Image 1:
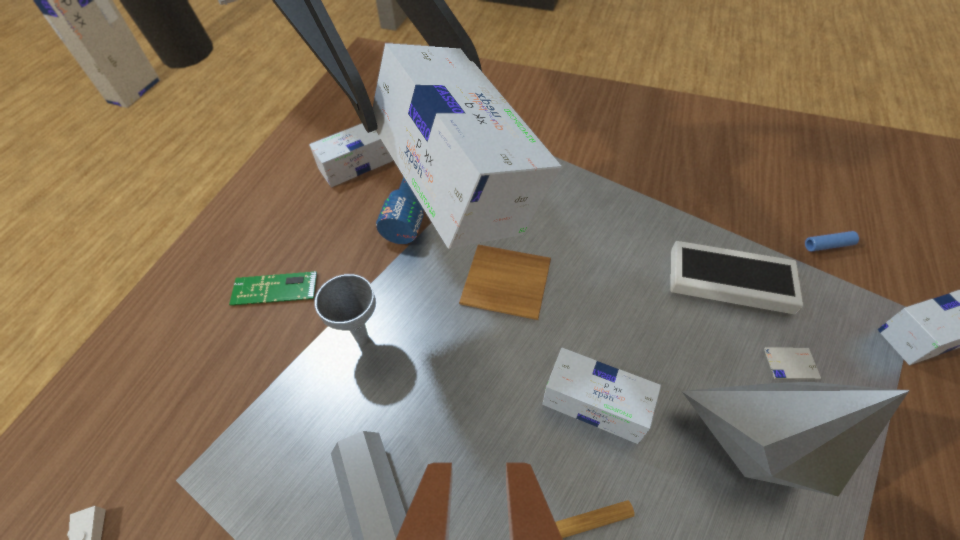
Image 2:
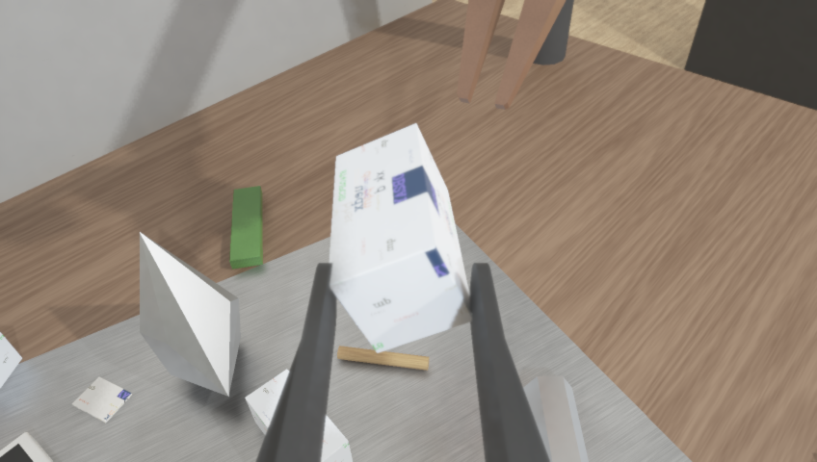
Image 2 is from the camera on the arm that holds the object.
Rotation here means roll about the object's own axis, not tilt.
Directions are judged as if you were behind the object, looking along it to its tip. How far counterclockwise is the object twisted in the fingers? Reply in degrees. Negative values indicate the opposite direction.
23

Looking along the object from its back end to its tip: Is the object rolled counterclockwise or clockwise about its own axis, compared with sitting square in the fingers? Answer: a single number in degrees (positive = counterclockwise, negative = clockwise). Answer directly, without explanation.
23

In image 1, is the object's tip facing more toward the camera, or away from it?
toward
